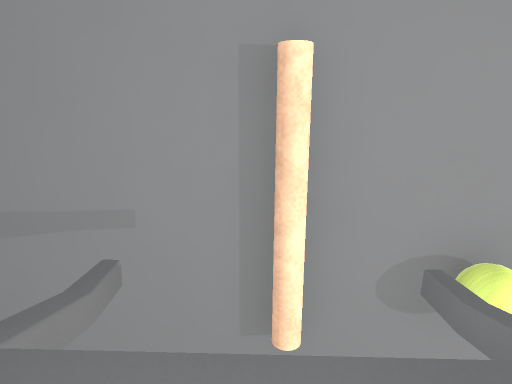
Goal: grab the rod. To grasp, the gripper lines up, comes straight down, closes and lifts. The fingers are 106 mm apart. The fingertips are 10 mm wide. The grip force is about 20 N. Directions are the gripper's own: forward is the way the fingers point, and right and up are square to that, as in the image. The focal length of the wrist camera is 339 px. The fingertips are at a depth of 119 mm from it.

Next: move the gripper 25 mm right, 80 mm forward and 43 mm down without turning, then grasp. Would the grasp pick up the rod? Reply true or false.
true

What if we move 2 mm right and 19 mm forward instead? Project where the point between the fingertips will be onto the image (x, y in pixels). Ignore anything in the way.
(275, 256)

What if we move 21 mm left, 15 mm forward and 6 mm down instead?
(217, 271)

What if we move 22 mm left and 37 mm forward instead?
(220, 238)

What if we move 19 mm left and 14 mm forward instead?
(223, 259)

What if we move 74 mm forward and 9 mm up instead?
(265, 199)

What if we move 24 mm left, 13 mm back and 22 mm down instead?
(200, 356)

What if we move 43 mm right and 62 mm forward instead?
(347, 224)

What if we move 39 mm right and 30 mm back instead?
(424, 336)
